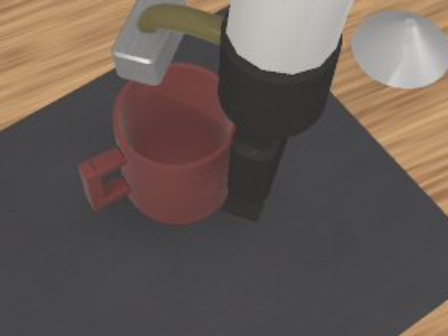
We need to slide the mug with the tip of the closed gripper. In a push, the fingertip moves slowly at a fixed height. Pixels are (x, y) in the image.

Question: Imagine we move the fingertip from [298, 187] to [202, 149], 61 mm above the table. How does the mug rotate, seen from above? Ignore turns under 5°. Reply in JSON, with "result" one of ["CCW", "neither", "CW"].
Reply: {"result": "neither"}
